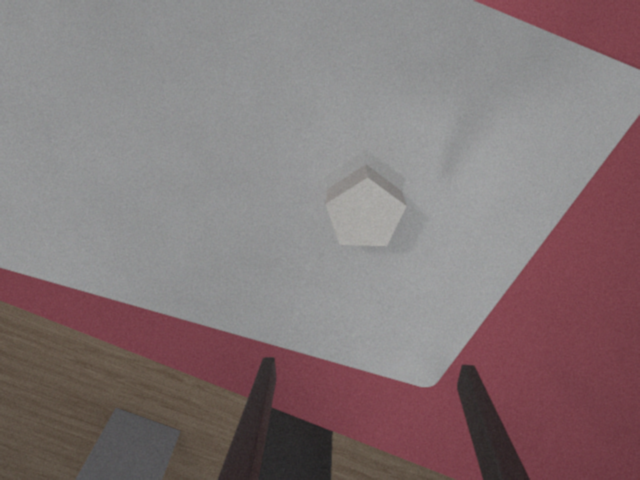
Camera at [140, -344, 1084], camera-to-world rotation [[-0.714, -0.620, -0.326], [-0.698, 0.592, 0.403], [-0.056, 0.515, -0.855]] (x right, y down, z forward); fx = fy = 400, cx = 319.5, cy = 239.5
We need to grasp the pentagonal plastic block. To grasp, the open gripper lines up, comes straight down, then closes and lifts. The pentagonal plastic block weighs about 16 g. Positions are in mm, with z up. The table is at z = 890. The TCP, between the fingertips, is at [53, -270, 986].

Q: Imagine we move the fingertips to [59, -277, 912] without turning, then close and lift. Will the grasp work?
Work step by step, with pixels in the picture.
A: Open fingertips: [295, 240] and [425, 243]
Their height above the table: 22 mm
Way in: clear.
Between the pads: nothing. They close 4 mm short of it.
Answer: No
